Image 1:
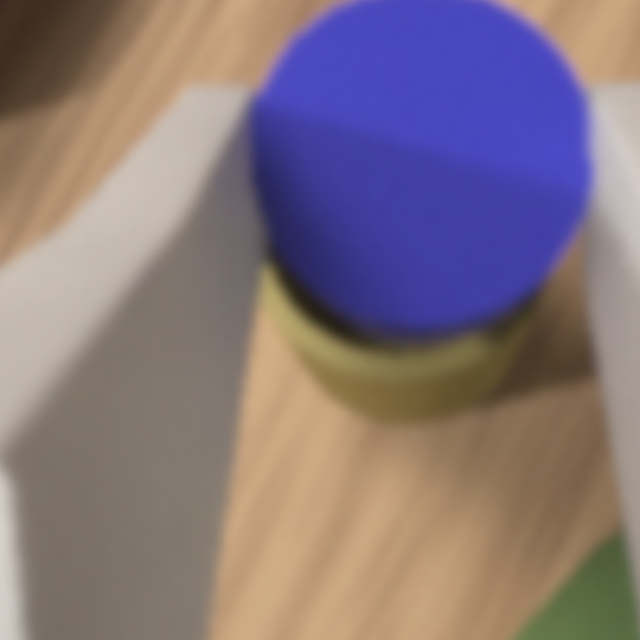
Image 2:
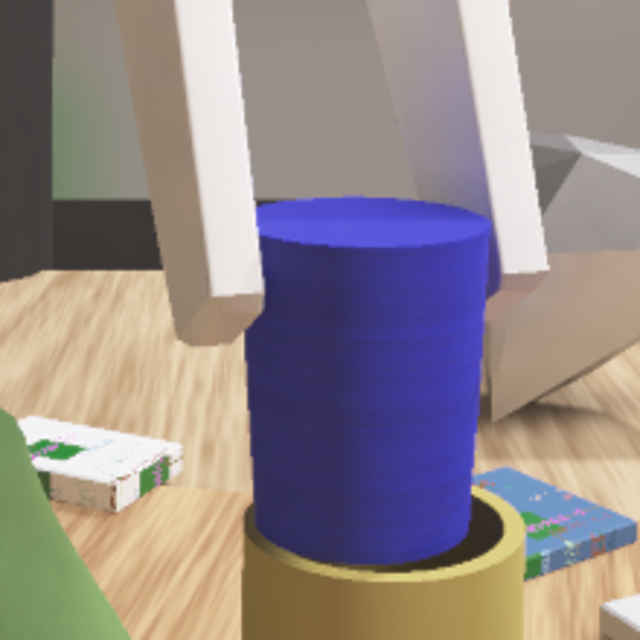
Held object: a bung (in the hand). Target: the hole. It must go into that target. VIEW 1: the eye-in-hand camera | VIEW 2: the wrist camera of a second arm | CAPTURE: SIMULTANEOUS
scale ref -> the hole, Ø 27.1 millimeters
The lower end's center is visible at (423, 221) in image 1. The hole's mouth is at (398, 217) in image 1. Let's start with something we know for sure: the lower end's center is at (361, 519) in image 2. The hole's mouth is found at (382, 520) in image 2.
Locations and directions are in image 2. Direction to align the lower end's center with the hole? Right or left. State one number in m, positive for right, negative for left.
+0.0024

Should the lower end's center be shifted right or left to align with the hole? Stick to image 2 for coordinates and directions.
right
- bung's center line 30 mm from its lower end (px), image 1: (422, 160)
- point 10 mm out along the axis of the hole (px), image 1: (397, 198)
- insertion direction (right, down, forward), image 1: [-0.01, 0.22, 0.98]
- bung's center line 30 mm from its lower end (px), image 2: (364, 252)
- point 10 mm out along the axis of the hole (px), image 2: (383, 432)
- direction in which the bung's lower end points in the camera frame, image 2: [-0.01, 1.00, 0.03]
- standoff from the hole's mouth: 0.0002 m
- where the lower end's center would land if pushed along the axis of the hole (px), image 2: (361, 521)
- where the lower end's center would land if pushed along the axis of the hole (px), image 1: (423, 221)
